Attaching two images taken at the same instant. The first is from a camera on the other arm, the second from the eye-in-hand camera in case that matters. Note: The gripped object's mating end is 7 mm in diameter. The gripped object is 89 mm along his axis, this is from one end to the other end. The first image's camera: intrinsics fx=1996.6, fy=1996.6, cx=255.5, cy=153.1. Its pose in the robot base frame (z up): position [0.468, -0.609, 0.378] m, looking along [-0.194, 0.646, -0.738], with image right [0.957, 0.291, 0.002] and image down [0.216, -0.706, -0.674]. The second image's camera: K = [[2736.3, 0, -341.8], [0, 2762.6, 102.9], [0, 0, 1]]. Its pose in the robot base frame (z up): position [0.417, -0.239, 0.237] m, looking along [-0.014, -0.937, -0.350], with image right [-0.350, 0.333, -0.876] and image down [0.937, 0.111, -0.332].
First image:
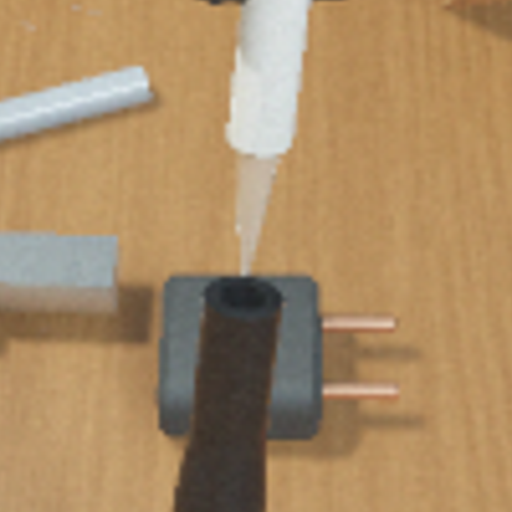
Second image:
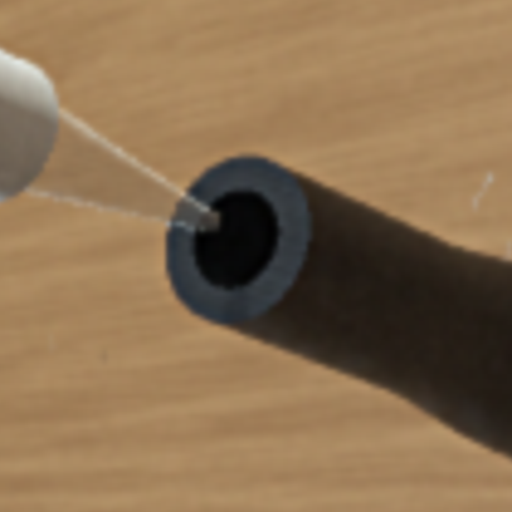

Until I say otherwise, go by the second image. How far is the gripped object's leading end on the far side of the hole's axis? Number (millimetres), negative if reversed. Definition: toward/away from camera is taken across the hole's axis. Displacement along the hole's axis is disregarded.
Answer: -0.6
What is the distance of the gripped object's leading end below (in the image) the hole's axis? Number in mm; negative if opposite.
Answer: -0.4
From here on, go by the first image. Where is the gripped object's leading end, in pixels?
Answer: (244, 272)
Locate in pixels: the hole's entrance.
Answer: (243, 297)
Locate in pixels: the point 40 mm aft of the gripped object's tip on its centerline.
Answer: (269, 51)
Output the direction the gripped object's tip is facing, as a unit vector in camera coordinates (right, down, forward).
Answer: [-0.10, 0.87, 0.48]
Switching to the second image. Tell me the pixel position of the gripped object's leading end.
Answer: (211, 223)
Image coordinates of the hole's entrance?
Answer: (235, 238)
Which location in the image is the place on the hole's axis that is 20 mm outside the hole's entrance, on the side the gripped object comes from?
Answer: (71, 169)
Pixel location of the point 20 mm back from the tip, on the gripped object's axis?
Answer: (42, 150)
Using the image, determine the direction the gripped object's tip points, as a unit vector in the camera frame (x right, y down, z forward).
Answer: [0.72, 0.28, 0.64]
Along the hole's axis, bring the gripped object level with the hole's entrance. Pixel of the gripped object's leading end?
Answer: (243, 236)
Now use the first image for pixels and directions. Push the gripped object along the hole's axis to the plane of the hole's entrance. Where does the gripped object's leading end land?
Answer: (242, 294)
